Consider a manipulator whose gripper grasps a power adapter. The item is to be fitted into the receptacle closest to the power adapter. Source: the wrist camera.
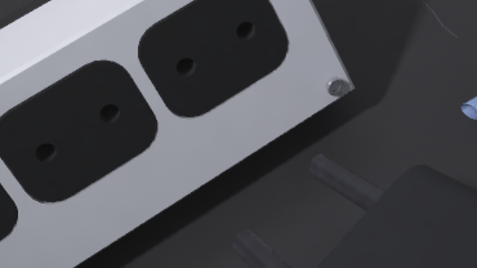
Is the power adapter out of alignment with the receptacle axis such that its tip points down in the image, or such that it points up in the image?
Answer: down
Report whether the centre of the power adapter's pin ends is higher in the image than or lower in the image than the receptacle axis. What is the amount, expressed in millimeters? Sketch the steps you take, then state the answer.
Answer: Tip at [280, 201], receptacle at [216, 49]
Gap along the axis ≈ 59.4 mm
Pushed straight in, it lands at [201, 68]
Its miss has a component of 17.6 px down in the image
Scale that way ≈ 3.46 px/mm
Offset = 17.6 / 3.46 = 5.1 mm
Answer: 5.1 mm lower
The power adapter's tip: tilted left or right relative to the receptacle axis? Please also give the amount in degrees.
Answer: 14 degrees left
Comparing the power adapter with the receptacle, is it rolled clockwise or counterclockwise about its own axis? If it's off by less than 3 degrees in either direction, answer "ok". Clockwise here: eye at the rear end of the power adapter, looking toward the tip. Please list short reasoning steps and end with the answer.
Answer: Across its tip, its midline runs from [232, 249] to [324, 157]
Matched to the receptacle, that would run from [232, 248] to [324, 157]
So it's rolled about 1° counterclockwise
Answer: ok
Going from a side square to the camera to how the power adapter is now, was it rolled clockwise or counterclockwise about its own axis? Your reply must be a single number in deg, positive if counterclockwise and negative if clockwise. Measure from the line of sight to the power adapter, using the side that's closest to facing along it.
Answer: -17
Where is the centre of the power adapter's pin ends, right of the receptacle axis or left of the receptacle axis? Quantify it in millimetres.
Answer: 4.0 mm left
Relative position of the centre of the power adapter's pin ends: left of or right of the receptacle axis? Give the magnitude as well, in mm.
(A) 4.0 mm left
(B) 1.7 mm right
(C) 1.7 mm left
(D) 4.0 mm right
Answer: A
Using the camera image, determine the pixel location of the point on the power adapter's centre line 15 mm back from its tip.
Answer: [336, 243]
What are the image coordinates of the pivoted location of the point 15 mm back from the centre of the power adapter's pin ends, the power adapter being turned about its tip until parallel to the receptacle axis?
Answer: [315, 260]
